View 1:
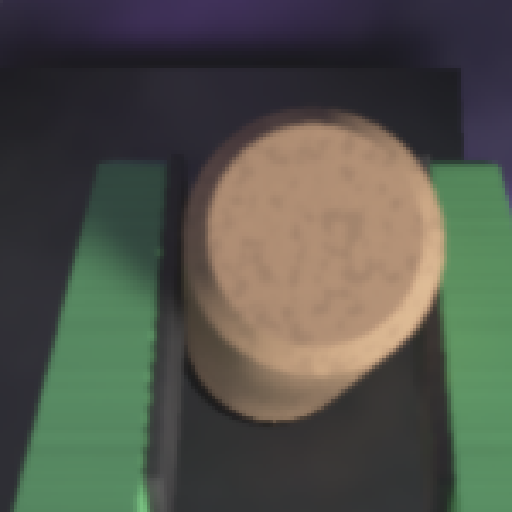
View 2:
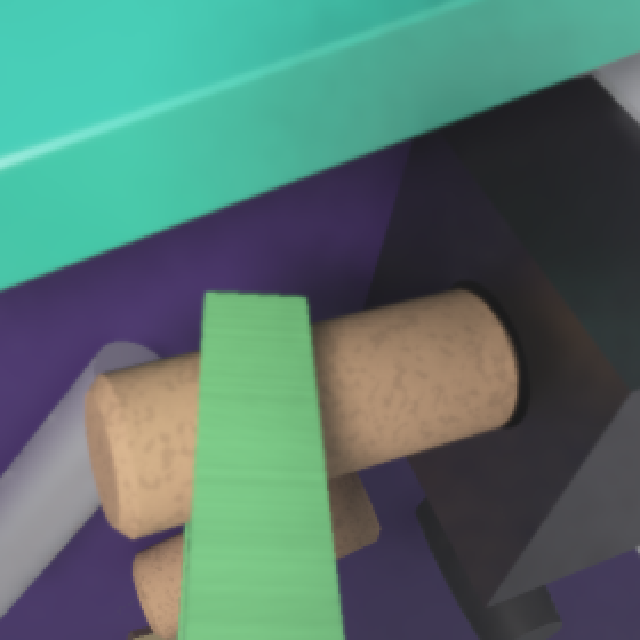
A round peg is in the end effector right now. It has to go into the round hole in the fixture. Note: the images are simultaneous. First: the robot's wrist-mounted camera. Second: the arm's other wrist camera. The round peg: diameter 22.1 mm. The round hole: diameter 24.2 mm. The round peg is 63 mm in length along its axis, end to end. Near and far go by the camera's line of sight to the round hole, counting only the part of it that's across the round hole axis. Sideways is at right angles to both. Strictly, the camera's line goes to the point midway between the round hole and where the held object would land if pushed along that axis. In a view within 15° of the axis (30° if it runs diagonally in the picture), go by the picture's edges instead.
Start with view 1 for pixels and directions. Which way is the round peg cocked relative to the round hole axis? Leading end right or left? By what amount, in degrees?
left, 4°

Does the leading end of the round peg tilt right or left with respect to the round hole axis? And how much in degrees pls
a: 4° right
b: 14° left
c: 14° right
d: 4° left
d

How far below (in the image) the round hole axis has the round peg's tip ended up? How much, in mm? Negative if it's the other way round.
0.6
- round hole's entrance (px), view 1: [269, 320]
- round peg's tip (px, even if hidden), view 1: [274, 324]
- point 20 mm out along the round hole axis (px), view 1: [266, 296]
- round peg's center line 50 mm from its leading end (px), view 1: [304, 257]
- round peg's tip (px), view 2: [482, 355]
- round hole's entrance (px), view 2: [483, 353]
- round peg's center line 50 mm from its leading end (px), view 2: [189, 434]
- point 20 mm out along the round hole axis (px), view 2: [373, 385]
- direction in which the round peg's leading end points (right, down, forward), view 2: [0.92, -0.13, 0.37]
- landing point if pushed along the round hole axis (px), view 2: [486, 353]
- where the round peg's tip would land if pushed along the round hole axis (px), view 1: [274, 325]

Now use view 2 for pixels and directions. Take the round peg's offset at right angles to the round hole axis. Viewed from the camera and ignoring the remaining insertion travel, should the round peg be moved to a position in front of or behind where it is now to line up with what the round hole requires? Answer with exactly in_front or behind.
behind
